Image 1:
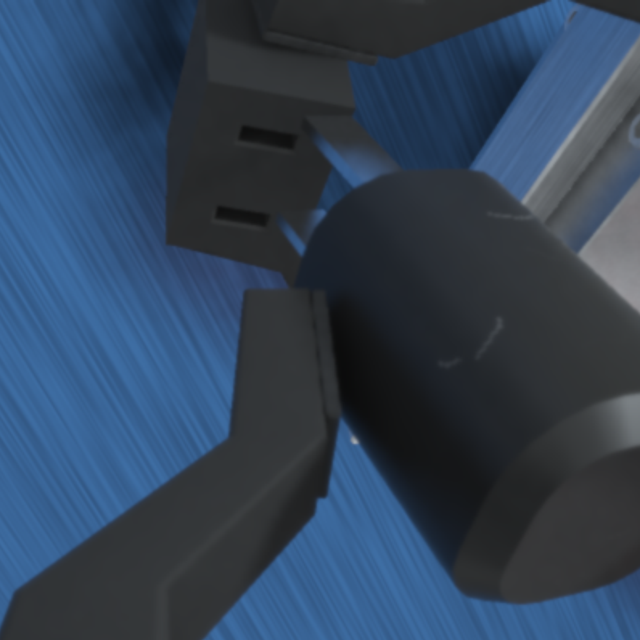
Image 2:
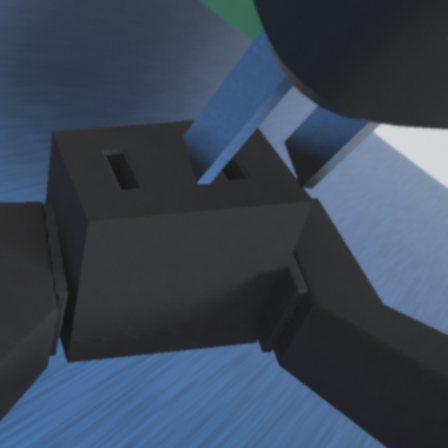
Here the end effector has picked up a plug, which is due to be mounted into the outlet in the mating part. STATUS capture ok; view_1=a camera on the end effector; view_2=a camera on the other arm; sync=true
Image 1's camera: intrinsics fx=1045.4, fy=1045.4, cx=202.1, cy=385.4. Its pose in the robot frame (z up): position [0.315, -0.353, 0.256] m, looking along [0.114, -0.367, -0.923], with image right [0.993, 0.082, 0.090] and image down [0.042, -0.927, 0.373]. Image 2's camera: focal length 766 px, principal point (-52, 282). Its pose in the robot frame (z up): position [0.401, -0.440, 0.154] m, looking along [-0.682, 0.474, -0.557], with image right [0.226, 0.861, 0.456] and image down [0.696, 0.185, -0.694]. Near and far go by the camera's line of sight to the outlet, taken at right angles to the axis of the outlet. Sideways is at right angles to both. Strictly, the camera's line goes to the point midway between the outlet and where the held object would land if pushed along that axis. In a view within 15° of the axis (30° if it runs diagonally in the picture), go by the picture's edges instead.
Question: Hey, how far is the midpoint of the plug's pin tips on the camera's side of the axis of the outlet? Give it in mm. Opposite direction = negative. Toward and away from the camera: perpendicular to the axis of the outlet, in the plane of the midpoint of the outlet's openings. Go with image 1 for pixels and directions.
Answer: 3.4
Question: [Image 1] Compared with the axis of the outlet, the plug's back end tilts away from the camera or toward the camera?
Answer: Toward
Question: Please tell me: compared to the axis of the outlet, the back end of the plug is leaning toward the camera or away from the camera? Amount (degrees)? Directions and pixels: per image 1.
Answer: Toward, 3.2 degrees
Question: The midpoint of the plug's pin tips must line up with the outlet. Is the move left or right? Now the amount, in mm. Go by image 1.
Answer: Left, 7.0 mm
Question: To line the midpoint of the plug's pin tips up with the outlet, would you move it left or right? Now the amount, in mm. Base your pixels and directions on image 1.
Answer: Left, 7.0 mm
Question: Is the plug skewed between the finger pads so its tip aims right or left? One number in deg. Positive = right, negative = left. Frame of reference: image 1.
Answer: -20.3
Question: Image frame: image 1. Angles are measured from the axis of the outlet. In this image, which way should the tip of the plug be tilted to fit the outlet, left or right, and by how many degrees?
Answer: Right, 21.0 degrees
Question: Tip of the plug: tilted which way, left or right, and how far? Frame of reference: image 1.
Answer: 21.0° to the left
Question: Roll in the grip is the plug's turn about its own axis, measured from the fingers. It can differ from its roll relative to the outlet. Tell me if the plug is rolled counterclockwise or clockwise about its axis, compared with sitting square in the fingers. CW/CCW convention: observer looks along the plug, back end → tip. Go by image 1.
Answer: Clockwise
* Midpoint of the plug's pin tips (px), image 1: (311, 168)
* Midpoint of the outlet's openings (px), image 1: (254, 180)
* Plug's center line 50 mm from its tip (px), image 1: (555, 456)
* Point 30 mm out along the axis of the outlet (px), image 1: (267, 360)
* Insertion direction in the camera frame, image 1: [-0.01, -0.77, 0.64]
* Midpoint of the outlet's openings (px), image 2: (175, 164)
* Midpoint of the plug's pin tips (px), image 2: (245, 164)
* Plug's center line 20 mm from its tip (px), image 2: (366, 29)
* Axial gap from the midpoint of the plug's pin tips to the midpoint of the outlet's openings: 3.2 mm
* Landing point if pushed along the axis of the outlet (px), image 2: (238, 187)
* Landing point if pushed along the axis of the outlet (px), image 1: (308, 152)
